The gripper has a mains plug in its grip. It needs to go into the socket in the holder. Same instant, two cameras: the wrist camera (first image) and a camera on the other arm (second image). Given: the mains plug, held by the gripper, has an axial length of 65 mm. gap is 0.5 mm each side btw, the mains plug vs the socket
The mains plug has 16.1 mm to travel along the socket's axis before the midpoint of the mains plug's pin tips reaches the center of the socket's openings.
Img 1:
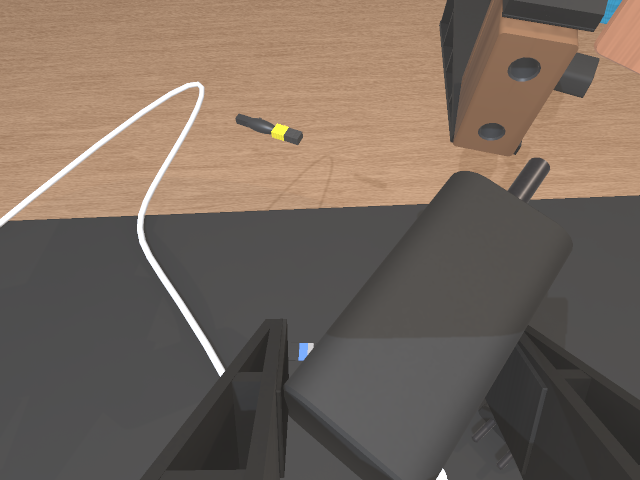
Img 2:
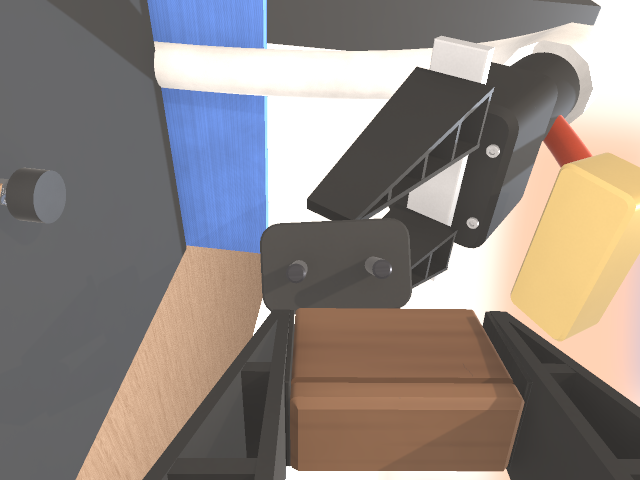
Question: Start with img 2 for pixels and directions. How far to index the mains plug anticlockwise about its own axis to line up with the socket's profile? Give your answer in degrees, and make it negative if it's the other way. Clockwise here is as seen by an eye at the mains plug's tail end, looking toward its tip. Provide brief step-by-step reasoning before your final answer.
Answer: Across its tip, its midline runs from (286, 274) to (391, 268)
Matched to the socket, that would run from (286, 270) to (391, 272)
So it's rolled about 4° clockwise
=> 4
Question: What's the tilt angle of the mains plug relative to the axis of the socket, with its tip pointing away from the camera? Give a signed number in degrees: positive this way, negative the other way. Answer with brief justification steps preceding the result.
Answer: Tip at (339, 271)
50 mm back along its center line: (332, 260)
If it were straight, that would be at (331, 195)
The difference has a component of 59.0 px further from the camera
At about 2.85 px/mm, that's 59.0 / 2.85 = 20.7 mm
Its tail end leans asin(20.7 / 50) = 24° that way, so its tip points nearer to the camera
=> -24
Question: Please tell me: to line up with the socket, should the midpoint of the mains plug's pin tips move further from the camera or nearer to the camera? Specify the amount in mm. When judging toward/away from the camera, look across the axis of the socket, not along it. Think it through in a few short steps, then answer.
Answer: Img 2: tip at (339, 271), socket at (382, 340)
Img 1: tip at (518, 189), socket at (506, 103)
Let g be the gap along the axis, d the offset away from img 2's camera, and s the offset to the right in img 2
s ≈ -6.6 mm
In img 2 it looks 16.3 mm out along the axis: 0.61 g - 0.79 d - 0.05 s = 16.3
In img 1 it looks 3.8 mm across the axis (right is positive): -0.88 d + 0.47 s = 3.8
Solving: g = 16.0 mm, d = -7.8 mm
=> further, 7.8 mm
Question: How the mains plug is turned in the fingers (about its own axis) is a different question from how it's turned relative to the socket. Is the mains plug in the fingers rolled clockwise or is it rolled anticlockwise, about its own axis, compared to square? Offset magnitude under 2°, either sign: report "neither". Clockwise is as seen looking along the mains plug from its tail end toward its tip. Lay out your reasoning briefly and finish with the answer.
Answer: Across its tip, its midline runs from (286, 274) to (391, 268)
Square in the fingers, that would run from (286, 270) to (391, 272)
So it's rolled about 4° clockwise
=> clockwise
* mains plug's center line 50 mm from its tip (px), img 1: (389, 373)
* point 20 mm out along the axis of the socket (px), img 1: (500, 177)
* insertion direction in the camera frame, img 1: [0.23, -0.87, 0.44]
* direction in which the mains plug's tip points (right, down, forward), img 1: [0.62, -0.69, 0.37]
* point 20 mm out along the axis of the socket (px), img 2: (371, 287)
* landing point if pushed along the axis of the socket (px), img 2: (343, 312)
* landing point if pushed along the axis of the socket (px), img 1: (521, 132)
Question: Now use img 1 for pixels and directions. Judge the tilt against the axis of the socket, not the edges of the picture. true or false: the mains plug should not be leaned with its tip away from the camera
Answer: true
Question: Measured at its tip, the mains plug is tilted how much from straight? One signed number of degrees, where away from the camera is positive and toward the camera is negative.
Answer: +9°
